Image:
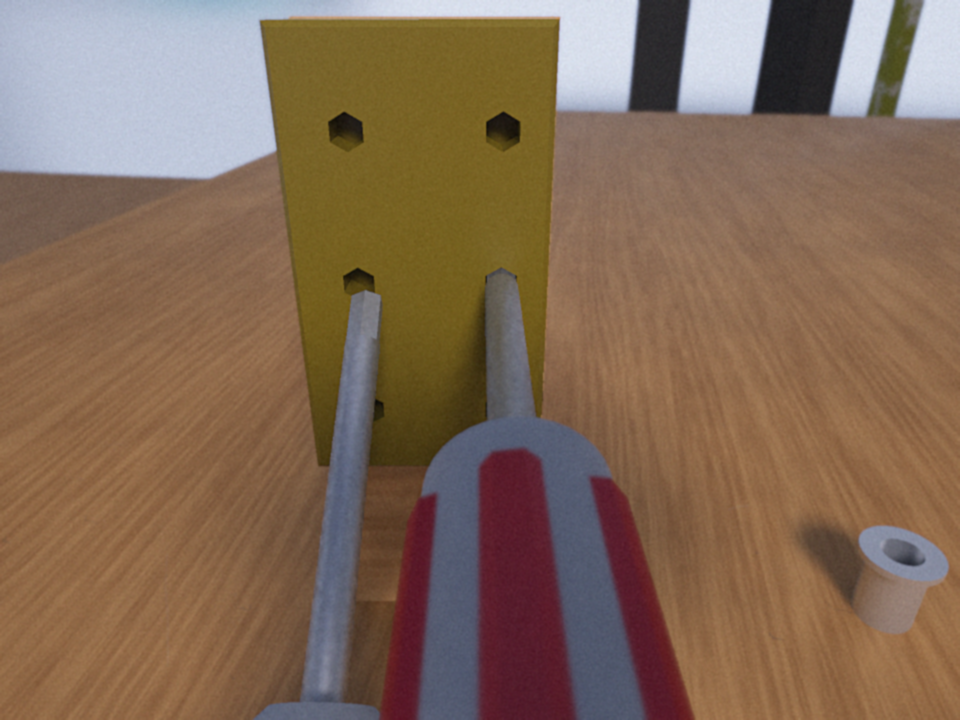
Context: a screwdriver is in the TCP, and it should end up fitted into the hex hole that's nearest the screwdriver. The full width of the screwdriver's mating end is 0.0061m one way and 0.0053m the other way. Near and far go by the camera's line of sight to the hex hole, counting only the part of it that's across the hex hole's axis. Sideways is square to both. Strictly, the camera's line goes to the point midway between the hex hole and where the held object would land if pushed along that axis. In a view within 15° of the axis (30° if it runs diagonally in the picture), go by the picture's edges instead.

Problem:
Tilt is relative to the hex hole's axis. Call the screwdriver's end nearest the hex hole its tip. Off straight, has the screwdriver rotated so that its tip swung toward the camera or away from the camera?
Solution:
Toward the camera

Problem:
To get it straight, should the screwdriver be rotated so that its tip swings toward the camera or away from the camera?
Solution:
Away from the camera

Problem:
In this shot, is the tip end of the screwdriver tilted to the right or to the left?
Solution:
It's tilted to the left.

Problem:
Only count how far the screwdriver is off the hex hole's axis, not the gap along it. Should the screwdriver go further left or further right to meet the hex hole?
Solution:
left

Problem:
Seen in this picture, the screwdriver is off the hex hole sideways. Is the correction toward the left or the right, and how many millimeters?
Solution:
Toward the left, 2.5 mm

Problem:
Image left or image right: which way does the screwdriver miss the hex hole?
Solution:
Image right

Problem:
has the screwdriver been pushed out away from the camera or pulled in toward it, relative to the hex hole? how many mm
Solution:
pushed out away from the camera, 0.8 mm

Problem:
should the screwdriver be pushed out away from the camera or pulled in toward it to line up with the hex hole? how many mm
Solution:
pulled in toward the camera, 0.8 mm

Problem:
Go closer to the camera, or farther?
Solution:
Closer.
